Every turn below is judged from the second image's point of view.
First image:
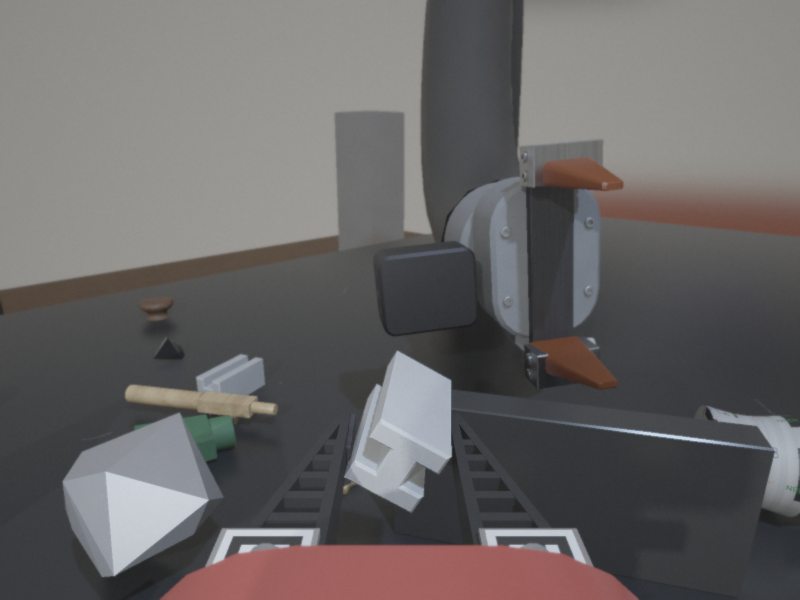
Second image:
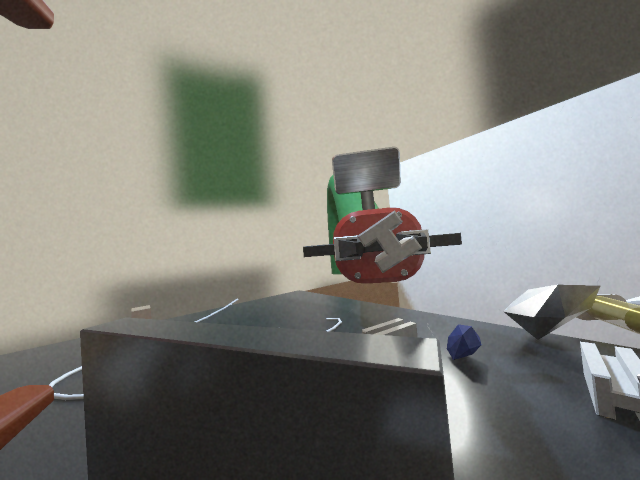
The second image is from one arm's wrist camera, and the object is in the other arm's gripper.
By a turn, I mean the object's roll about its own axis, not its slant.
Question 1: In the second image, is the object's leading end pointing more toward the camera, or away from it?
Toward
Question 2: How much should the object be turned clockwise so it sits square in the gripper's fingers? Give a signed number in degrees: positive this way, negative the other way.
29
